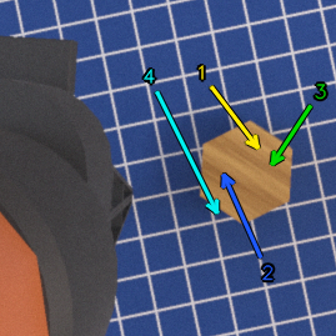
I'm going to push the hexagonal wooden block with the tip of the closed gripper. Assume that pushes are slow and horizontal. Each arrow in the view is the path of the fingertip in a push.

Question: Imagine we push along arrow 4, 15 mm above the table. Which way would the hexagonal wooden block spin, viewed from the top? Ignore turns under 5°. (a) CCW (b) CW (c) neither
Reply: a
